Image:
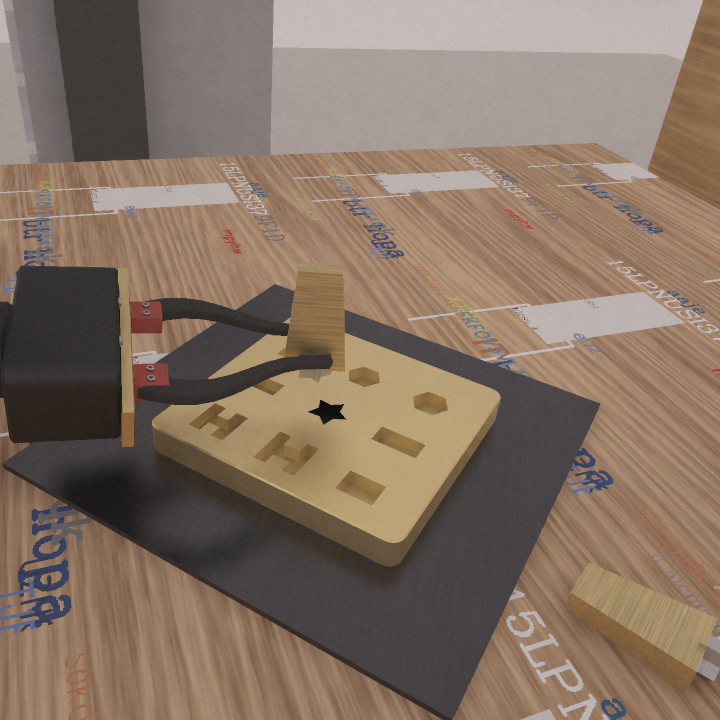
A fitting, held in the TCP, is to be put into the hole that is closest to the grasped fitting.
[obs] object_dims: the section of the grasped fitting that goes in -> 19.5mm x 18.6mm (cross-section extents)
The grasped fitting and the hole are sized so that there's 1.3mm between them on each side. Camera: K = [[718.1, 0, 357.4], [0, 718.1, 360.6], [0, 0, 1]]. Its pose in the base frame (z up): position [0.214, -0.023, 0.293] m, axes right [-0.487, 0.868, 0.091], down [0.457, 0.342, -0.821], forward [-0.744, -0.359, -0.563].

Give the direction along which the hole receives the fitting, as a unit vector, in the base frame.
[0.00, 0.00, -1.00]
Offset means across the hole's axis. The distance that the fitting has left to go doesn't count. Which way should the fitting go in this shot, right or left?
It should go right.
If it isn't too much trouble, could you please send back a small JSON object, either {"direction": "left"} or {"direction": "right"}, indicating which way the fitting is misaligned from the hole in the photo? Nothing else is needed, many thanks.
{"direction": "left"}
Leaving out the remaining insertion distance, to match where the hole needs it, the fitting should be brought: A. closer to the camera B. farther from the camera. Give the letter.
A
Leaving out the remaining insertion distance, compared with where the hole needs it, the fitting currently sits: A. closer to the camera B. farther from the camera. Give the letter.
B
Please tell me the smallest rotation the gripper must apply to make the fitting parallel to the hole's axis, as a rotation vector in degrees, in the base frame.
[0, 0, 0]
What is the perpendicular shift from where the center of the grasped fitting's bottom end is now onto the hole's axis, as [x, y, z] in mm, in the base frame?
[-0.3, 11.9, 0.0]
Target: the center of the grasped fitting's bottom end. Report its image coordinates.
[313, 373]
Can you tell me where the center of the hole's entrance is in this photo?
[328, 411]
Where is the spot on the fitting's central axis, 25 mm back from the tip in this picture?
[316, 337]
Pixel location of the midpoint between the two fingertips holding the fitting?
[325, 345]
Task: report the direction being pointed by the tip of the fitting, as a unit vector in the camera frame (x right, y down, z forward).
[-0.09, 0.82, 0.56]
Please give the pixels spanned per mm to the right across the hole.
1.7
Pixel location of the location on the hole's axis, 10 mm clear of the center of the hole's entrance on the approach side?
[329, 398]
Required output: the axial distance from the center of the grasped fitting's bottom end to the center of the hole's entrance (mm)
23.7 mm
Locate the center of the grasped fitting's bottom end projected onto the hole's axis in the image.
[331, 380]
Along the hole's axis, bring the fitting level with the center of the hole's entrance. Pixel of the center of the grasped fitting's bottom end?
[311, 404]
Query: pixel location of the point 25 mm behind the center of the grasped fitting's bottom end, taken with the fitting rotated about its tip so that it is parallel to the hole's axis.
[316, 337]
